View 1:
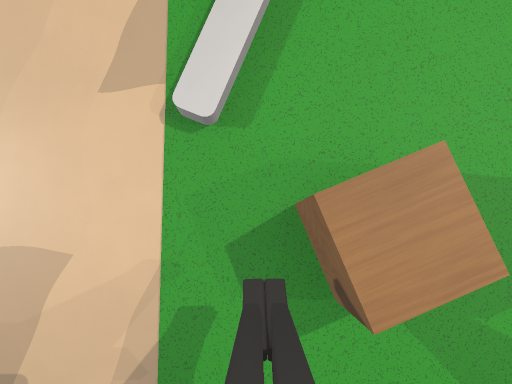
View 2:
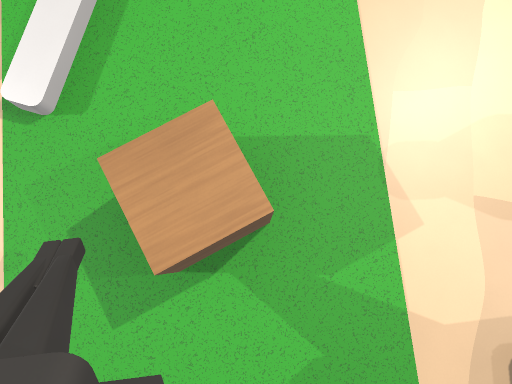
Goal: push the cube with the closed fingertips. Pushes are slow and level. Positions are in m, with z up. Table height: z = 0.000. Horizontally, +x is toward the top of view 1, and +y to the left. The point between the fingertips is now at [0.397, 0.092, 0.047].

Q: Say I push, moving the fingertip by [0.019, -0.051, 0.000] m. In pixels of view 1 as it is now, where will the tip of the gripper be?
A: [389, 236]

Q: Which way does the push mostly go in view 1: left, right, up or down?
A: right

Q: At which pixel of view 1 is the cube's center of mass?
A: [381, 232]

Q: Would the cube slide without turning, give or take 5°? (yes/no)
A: yes
